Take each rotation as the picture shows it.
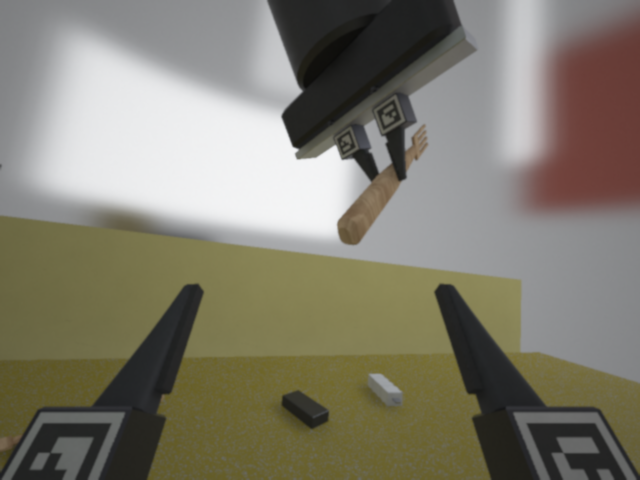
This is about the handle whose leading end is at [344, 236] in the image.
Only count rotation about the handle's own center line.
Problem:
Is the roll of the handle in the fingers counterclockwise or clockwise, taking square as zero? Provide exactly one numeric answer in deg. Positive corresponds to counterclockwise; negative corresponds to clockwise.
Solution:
-17
